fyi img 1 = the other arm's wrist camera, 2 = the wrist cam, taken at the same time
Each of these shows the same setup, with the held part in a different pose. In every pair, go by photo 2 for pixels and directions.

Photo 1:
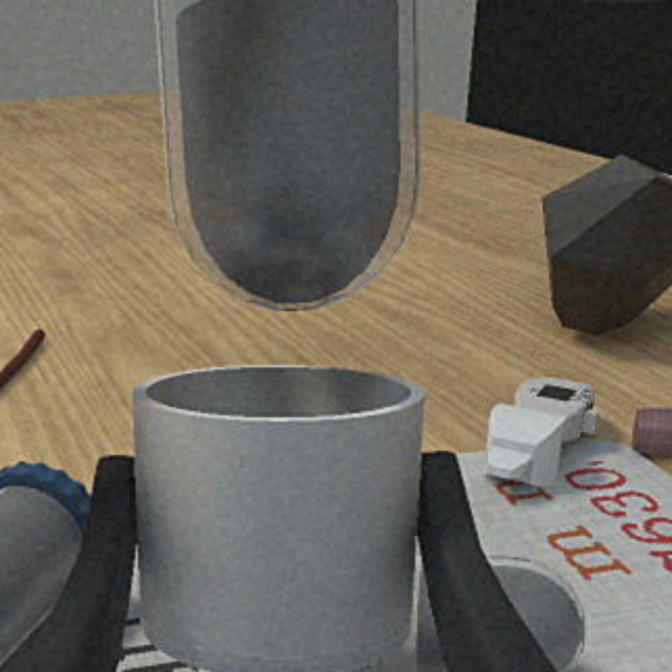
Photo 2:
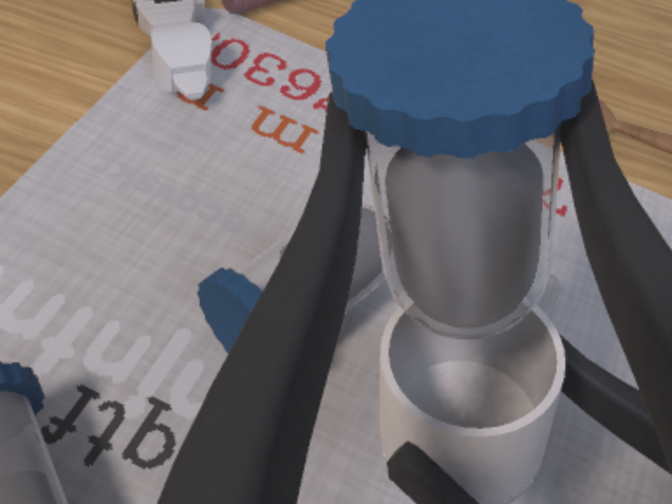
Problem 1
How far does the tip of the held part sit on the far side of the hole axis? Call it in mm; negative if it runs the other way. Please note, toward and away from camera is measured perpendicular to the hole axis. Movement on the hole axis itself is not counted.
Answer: +3.5
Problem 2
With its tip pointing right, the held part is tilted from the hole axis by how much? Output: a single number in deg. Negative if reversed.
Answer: +5
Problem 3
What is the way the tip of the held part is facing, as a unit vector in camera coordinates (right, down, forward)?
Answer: [0.05, 0.75, 0.66]

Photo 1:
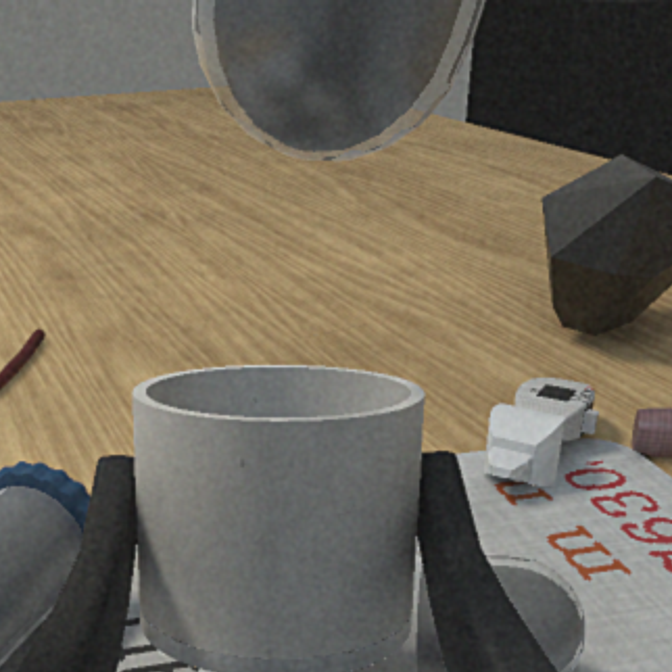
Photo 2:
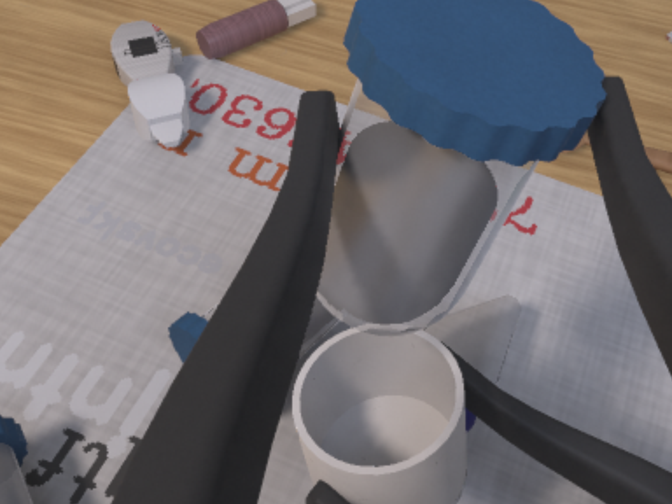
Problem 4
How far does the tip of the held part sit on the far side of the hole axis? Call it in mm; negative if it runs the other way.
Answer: +2.0
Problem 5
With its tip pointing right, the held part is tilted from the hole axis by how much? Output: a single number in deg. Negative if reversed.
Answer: -21
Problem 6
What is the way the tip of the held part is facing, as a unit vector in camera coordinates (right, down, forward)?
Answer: [-0.32, 0.72, 0.62]

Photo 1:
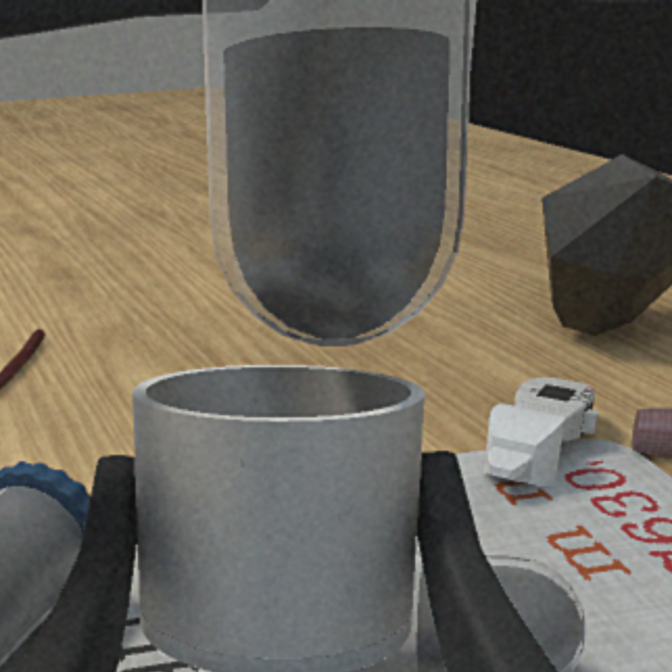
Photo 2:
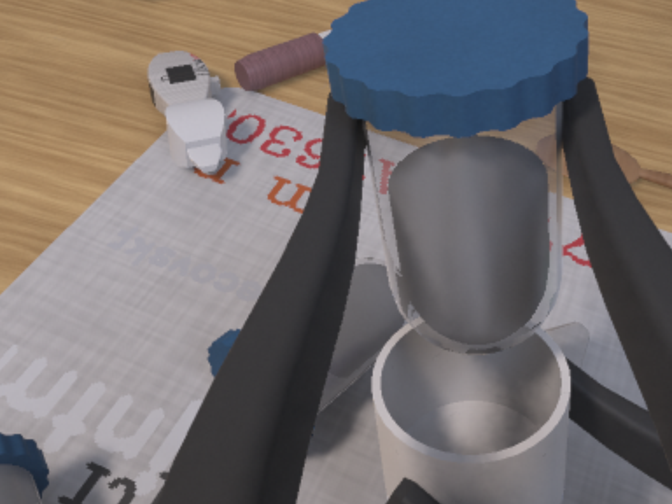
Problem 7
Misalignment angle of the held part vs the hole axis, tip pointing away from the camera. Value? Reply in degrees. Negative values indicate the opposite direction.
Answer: 0
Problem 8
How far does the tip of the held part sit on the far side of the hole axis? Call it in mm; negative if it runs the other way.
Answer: +6.9
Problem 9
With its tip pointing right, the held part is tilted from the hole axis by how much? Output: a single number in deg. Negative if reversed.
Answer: +2
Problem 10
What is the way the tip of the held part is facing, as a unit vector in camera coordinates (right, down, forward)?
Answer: [0.10, 0.82, 0.57]

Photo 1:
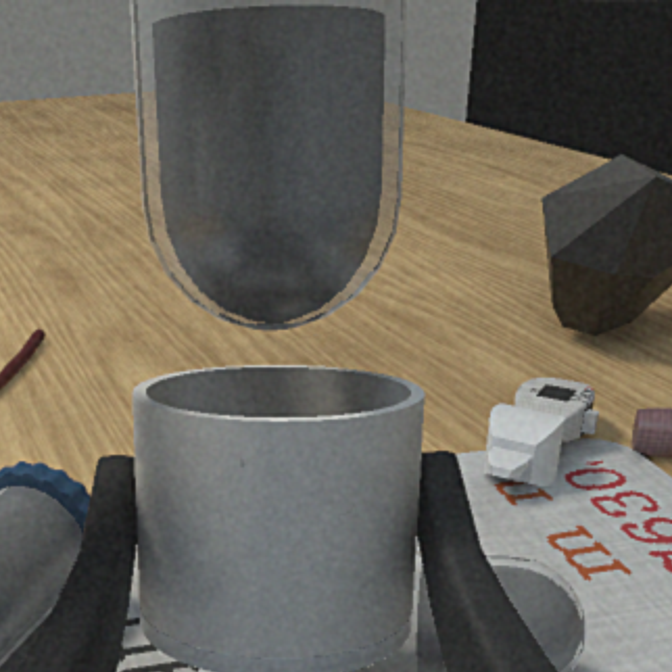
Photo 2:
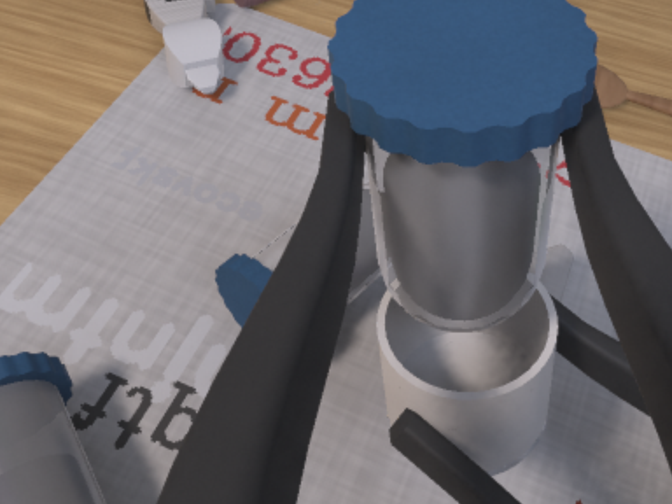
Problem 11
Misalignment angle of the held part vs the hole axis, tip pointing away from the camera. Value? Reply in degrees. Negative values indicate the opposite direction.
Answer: +2
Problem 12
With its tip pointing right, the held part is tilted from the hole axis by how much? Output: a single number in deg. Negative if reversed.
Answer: -1
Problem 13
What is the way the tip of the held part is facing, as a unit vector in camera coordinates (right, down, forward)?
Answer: [0.03, 0.71, 0.70]
